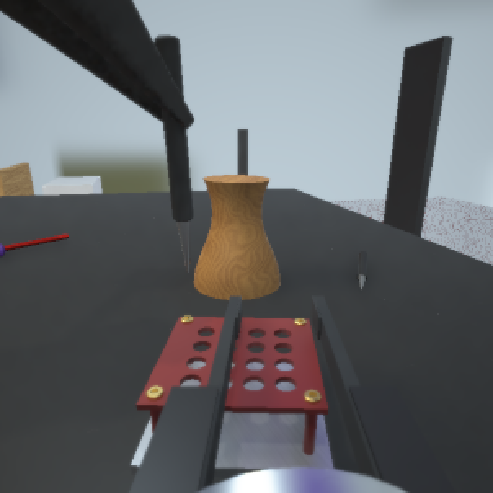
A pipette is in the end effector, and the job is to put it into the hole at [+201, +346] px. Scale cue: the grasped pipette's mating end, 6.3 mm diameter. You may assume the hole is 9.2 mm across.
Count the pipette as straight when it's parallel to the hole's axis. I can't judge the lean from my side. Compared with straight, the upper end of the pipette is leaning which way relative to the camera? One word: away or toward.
toward

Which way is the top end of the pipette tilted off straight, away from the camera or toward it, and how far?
Toward the camera, 5 degrees

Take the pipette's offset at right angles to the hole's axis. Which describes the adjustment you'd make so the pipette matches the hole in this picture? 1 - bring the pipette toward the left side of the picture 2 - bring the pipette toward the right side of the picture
2

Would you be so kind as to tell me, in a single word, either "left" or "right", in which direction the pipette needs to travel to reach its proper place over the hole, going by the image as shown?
right

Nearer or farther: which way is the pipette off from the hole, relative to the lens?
Farther

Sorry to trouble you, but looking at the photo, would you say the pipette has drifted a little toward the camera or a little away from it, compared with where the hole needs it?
away

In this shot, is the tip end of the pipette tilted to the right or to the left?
It's tilted to the right.

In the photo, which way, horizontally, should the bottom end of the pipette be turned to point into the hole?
Left

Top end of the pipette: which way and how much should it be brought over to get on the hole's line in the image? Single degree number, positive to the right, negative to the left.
2°
